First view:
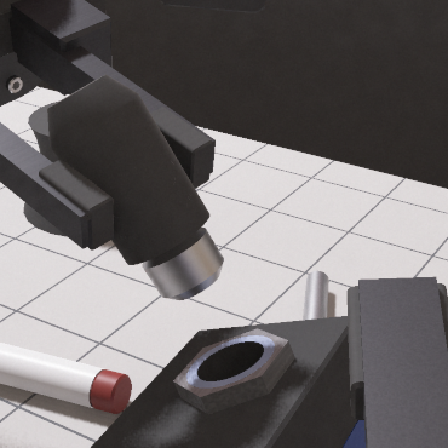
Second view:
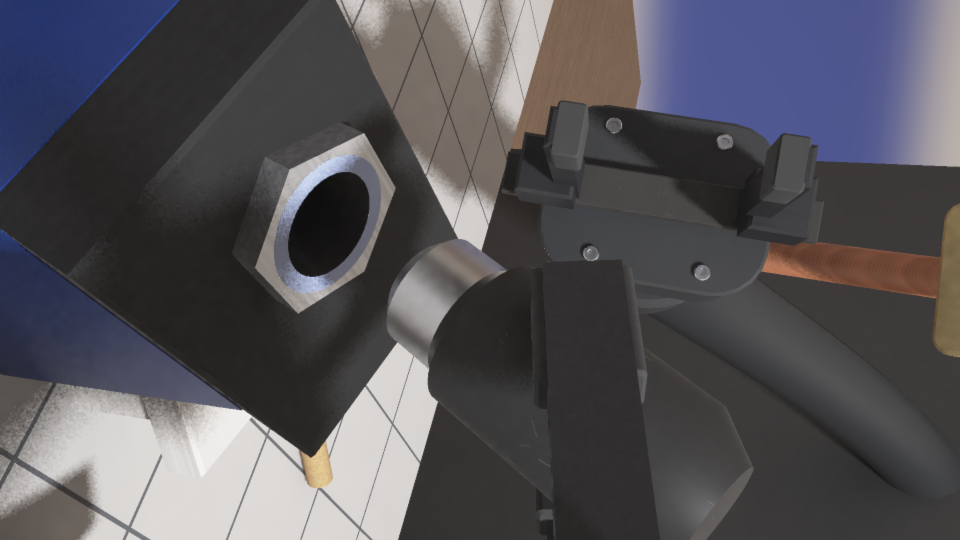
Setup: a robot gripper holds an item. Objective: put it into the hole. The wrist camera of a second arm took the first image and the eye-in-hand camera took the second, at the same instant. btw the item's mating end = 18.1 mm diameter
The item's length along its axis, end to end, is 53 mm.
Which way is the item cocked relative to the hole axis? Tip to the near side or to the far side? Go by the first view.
near side

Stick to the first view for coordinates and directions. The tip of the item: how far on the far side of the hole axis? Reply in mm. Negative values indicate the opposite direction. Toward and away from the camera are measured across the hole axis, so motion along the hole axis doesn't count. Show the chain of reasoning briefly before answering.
The first view: tip at (197,285), hole at (230,361)
The second view: tip at (420,281), hole at (330,225)
Let g be the gap along the axis, d the offset away from the first view's camera, and s the offset to the right in the first view
s ≈ 0.1 mm
In the first view it looks 20.4 mm out along the axis: 0.91 g + 0.42 d = 20.4
In the second view it looks 15.5 mm out along the axis: 0.8 g - 0.54 d - 0.24 s = 15.5
Solving: g = 21.2 mm, d = 2.7 mm
So: 2.7

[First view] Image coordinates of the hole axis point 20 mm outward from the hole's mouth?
(200,293)

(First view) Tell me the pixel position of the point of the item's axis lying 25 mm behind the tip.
(143,199)

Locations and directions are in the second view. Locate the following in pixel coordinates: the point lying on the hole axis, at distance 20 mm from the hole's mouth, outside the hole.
(424,276)

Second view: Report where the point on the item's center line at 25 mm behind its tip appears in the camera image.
(545,381)

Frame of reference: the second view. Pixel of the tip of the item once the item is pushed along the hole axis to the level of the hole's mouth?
(318,226)

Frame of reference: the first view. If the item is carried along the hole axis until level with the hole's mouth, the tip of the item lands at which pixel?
(229,356)

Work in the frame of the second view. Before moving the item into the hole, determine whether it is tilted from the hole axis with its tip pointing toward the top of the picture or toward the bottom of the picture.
up

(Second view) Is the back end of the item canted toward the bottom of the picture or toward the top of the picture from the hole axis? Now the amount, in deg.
9° down
